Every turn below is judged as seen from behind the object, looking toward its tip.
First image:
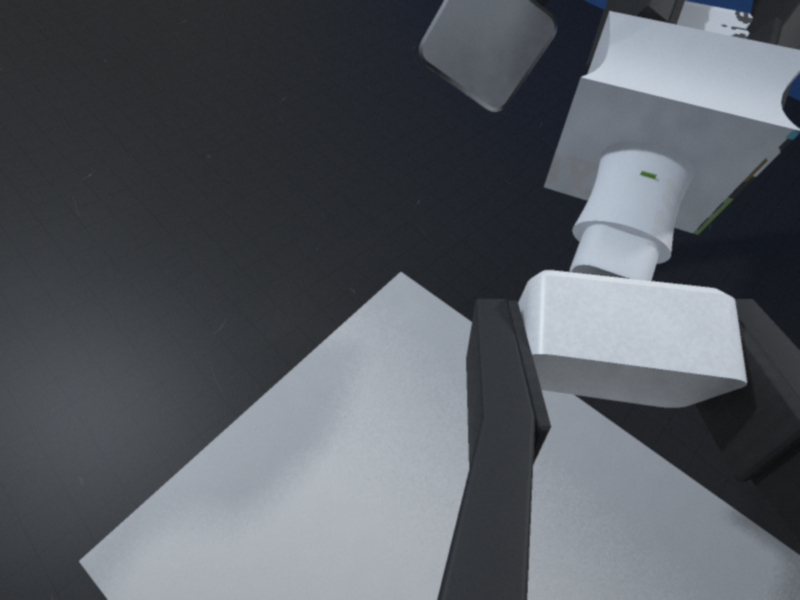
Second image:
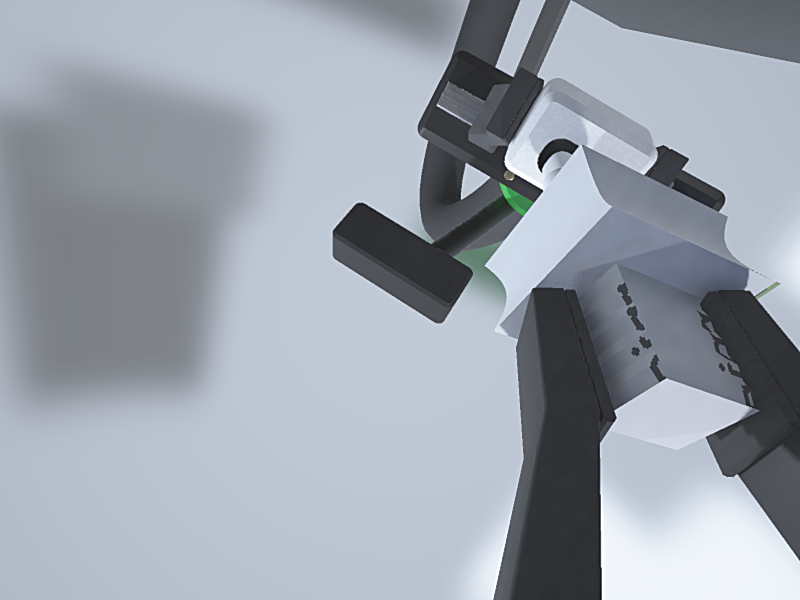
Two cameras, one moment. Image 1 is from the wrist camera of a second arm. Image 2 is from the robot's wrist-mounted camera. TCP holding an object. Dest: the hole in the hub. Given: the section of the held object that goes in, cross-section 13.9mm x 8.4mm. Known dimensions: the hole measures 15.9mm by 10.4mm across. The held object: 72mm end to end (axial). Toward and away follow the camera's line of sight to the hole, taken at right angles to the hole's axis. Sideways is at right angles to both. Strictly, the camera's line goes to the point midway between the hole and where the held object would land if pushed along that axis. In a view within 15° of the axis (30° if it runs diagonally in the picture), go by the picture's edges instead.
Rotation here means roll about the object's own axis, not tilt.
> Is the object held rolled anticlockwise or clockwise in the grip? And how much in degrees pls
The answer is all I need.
25° clockwise
